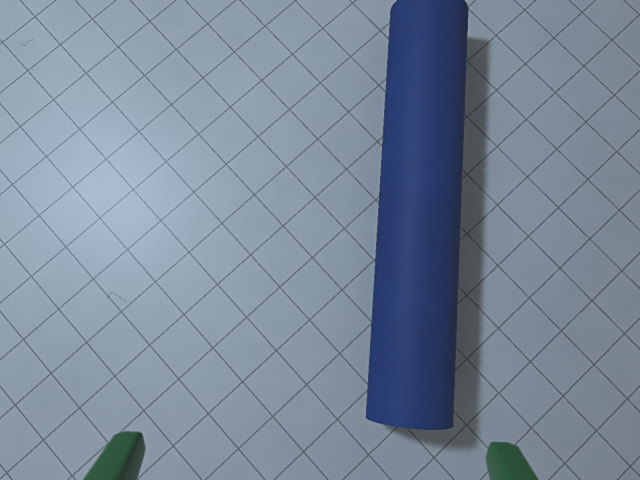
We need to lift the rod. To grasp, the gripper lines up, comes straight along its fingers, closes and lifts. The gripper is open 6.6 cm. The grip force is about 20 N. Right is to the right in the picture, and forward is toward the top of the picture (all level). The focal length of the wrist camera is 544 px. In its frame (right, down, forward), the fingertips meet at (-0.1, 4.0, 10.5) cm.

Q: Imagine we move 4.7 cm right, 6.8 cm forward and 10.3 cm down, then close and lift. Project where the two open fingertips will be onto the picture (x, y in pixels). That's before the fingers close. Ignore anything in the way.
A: (352, 208) and (518, 213)

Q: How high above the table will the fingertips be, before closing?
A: 2.0 cm

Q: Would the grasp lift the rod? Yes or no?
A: Yes

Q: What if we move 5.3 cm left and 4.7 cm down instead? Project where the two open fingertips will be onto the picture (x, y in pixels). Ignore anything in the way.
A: (6, 405) and (243, 412)

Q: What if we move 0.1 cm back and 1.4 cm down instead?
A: (164, 430) and (467, 438)

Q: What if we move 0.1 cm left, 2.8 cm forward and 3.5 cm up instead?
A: (63, 284) and (545, 297)

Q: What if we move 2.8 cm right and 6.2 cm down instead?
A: (300, 398) and (516, 404)

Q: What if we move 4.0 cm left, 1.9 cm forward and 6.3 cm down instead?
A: (82, 334) and (293, 340)
